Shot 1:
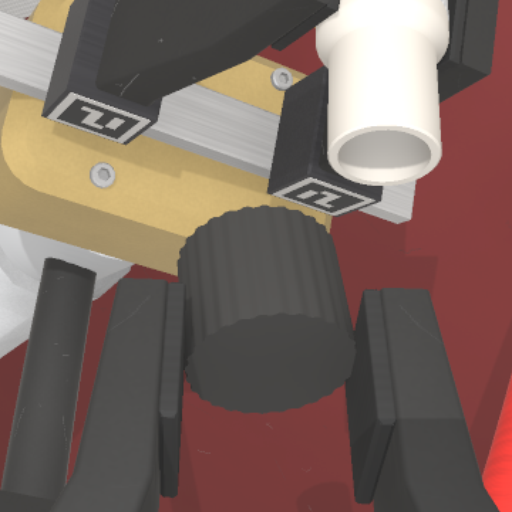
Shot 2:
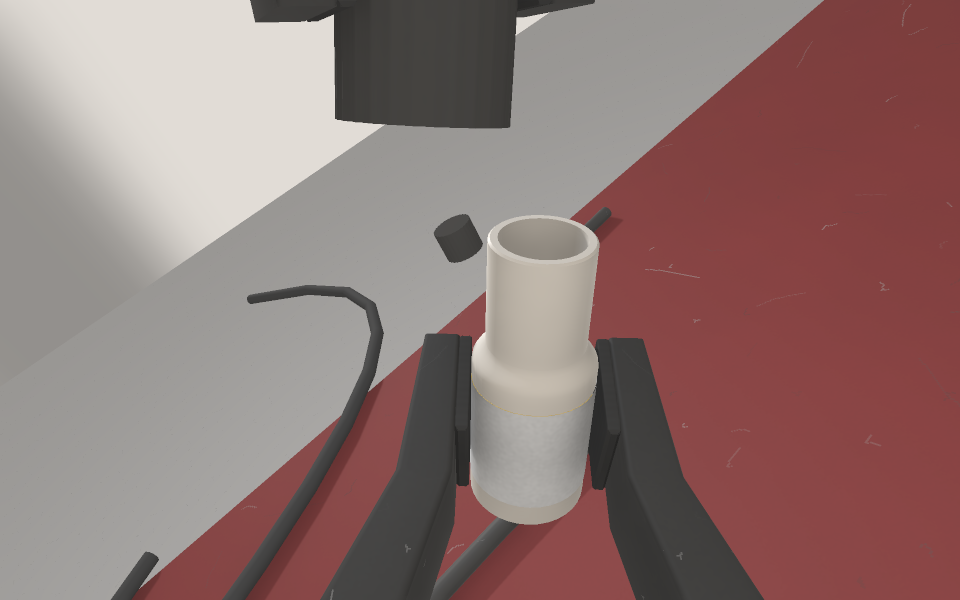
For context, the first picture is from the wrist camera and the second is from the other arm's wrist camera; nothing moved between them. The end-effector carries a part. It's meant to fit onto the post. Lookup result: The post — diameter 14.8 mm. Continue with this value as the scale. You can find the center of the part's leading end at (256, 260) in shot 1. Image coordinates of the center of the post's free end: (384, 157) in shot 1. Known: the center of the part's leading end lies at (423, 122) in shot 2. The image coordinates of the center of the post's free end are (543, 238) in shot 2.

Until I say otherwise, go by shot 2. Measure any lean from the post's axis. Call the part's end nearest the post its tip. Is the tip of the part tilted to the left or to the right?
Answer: The tip is tilted to the left.

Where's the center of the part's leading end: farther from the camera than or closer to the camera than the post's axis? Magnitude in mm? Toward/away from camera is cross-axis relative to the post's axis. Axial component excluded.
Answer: 6 mm closer

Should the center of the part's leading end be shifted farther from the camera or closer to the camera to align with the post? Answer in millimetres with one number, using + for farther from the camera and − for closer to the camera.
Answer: 6

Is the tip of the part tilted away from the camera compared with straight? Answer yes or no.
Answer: no

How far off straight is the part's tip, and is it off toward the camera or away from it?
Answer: 16°, toward the camera
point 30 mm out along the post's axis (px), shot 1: (388, 372)
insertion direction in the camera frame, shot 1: [0.07, -0.86, 0.51]
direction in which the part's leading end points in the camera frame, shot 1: [-0.09, -0.72, 0.69]
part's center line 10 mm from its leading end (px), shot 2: (425, 26)
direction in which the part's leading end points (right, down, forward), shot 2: [-0.05, 0.96, 0.29]
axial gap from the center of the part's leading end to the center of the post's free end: 17 mm
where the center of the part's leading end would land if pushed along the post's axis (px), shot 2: (427, 258)
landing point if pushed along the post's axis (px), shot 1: (263, 144)

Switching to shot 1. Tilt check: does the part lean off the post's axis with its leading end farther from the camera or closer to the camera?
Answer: farther

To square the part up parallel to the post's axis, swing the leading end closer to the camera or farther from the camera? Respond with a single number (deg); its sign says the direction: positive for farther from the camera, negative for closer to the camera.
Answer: -12
